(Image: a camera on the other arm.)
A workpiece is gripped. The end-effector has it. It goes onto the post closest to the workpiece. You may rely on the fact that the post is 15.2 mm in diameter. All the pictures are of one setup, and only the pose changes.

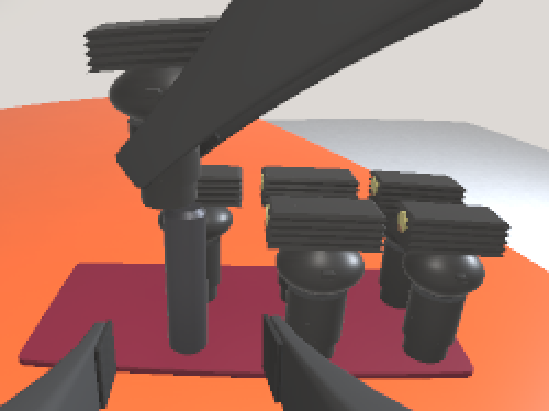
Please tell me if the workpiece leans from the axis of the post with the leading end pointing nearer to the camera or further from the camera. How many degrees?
Further, 7.2 deg

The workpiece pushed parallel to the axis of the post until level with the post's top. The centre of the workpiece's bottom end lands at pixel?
[169, 207]

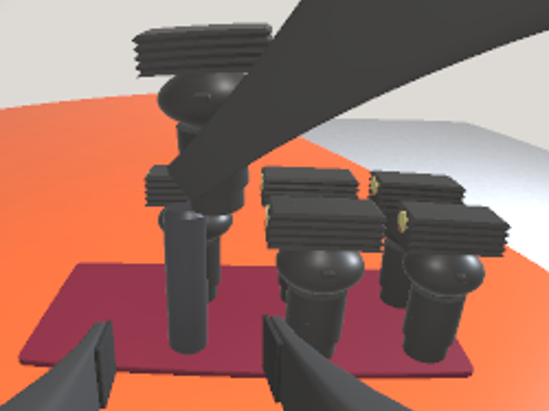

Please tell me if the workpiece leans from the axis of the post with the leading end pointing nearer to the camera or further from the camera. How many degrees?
Further, 6.2 deg

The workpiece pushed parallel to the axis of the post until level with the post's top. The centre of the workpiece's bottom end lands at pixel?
[216, 207]

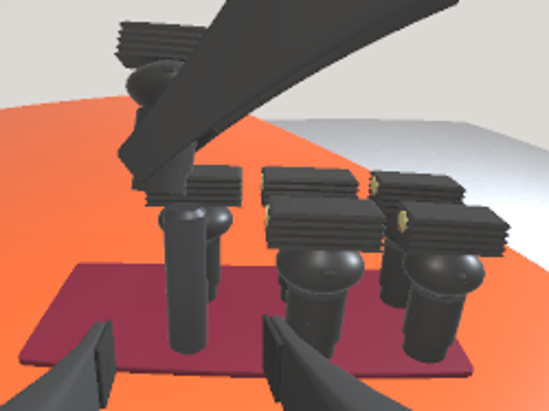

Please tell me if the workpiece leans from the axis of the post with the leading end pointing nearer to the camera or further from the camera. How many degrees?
Nearer, 18.5 deg

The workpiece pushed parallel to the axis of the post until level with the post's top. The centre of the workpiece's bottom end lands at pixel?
[158, 202]

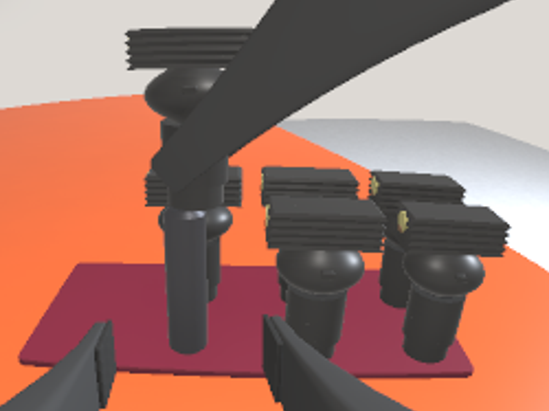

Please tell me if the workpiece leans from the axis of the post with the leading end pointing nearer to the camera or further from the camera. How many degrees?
Further, 0.2 deg

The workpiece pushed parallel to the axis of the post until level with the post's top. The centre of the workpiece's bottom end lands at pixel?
[195, 204]

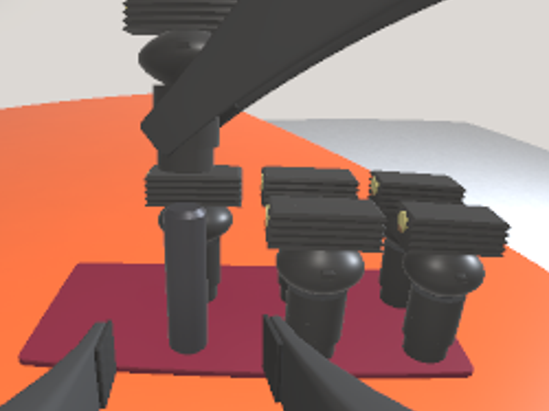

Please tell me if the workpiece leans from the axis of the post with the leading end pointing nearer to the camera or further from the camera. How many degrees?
Nearer, 6.1 deg

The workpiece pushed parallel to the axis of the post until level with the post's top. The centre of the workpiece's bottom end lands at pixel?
[186, 204]

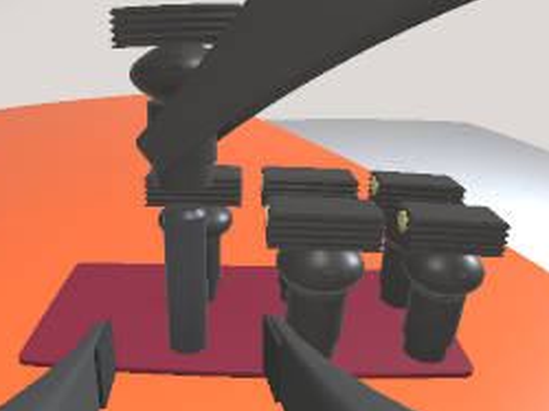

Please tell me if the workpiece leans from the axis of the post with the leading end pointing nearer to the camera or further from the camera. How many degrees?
0.0 deg

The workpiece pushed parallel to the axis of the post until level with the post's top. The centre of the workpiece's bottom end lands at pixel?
[184, 207]

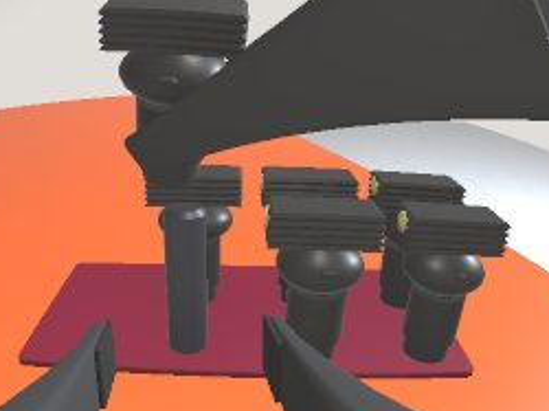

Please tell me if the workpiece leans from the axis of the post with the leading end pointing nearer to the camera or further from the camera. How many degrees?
Further, 20.0 deg

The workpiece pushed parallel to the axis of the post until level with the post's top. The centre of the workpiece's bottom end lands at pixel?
[171, 205]

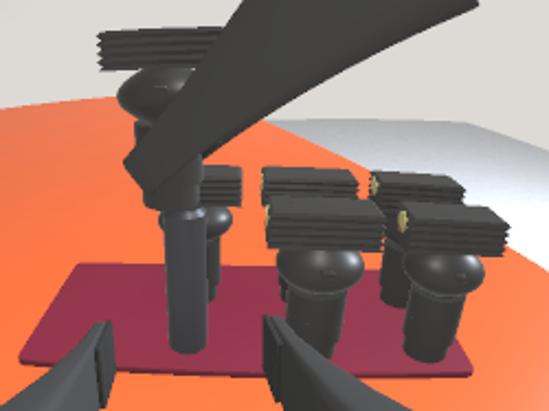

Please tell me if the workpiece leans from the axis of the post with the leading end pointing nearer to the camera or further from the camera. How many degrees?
0.0 deg

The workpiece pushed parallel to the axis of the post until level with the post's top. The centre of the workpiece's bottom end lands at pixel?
[170, 205]
